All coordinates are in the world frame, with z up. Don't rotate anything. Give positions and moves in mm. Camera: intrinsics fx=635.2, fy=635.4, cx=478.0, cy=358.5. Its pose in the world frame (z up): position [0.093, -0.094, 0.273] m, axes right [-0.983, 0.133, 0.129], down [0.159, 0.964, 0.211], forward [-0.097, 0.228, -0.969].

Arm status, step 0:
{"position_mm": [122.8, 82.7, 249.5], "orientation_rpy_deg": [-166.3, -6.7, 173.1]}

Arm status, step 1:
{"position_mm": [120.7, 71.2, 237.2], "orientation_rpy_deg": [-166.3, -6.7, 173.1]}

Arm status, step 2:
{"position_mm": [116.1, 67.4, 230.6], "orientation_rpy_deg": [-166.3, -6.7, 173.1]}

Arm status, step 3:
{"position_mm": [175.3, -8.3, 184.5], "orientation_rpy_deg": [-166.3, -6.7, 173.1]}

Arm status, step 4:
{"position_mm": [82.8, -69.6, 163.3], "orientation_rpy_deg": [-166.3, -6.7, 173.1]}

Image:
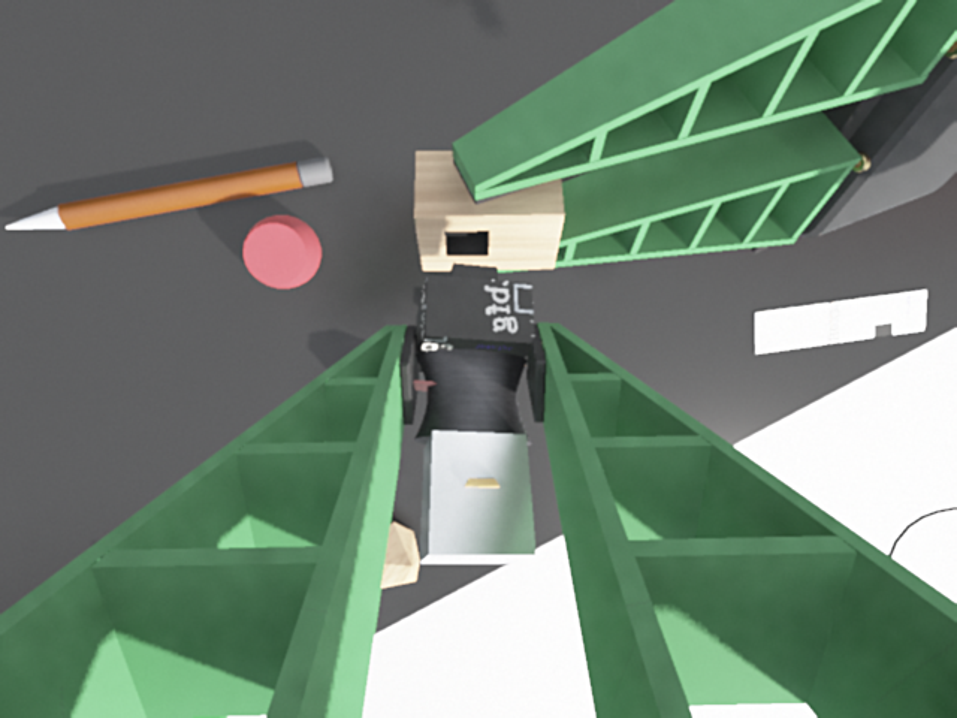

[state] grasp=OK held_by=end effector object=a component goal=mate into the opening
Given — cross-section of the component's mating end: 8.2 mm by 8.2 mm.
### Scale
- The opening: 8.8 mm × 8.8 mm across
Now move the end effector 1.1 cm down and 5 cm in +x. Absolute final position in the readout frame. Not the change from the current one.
[132.8, -69.6, 152.3]
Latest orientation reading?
[-166.3, -6.7, 173.1]
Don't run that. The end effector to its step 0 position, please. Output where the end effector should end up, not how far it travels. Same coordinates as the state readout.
[122.8, 82.7, 249.5]
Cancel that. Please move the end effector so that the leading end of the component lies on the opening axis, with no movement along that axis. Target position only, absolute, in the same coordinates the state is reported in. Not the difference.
[83.3, -66.3, 158.8]
